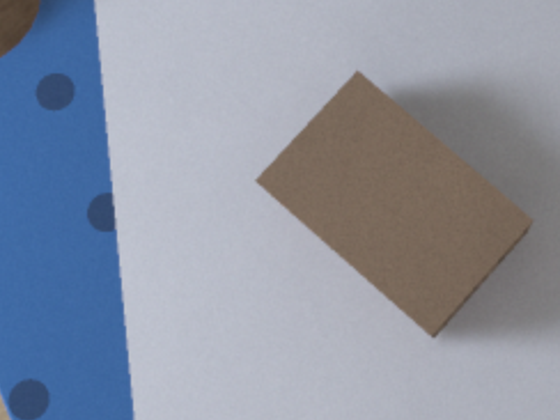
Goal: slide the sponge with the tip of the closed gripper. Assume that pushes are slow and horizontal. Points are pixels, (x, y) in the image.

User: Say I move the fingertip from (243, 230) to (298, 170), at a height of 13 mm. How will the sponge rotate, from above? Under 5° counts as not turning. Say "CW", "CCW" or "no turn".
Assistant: CW
